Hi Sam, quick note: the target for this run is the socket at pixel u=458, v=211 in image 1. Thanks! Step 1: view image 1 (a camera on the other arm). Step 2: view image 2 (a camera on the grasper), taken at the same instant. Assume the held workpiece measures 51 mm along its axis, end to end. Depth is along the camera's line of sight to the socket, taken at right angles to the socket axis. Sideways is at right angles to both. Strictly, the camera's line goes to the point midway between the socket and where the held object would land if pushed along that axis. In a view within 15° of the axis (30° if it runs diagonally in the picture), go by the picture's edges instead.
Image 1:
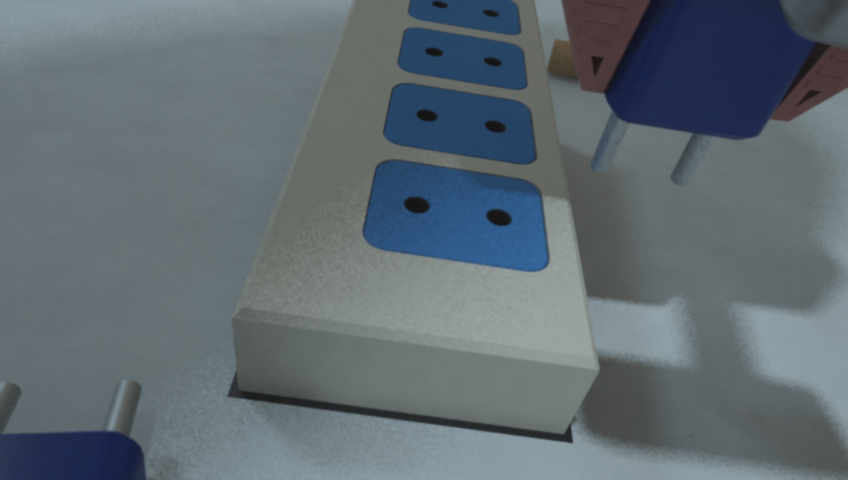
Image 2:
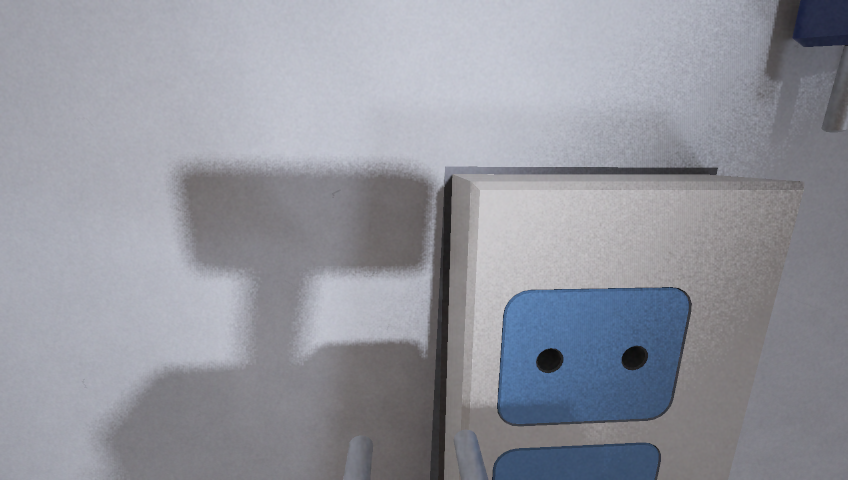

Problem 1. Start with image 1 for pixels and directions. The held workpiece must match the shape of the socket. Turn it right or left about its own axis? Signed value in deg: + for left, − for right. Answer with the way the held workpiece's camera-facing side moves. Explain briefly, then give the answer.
Across its leading end, its midline runs from (589, 167) to (687, 182)
Matched to the socket, that would run from (589, 166) to (687, 183)
So it's rolled about 1° right
Final answer: +1

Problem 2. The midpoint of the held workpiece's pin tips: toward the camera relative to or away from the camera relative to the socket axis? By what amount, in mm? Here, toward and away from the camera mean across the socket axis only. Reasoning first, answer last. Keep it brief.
Image 1: leading end at (638, 175), socket at (458, 211)
Image 2: leading end at (413, 440), socket at (592, 359)
Let g be the gap along the axis, d the offset away from image 1's camera, and s the offset to the right in image 1
s ≈ 35.5 mm
In image 1 it looks 17.3 mm out along the axis: 0.78 g + 0.62 d - 0.1 s = 17.3
In image 2 it looks -33.8 mm across the axis (right is positive): -0.87 d - 0.49 s = -33.8
Solving: g = 11.7 mm, d = 18.9 mm
Final answer: away, 18.9 mm
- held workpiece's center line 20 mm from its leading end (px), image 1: (675, 98)
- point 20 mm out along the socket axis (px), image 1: (475, 137)
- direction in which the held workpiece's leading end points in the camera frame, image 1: [-0.16, 0.73, 0.67]
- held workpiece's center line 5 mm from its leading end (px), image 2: (414, 462)
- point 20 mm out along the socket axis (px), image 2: (656, 426)
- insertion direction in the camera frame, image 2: [-0.07, -0.24, 0.97]
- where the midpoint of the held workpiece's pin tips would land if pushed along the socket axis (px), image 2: (410, 398)
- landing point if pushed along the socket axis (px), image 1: (620, 214)

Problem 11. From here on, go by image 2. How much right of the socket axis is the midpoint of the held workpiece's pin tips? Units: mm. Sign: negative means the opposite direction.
-39.0

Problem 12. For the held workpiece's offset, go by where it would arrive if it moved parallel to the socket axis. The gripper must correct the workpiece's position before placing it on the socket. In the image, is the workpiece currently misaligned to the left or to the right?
To the left
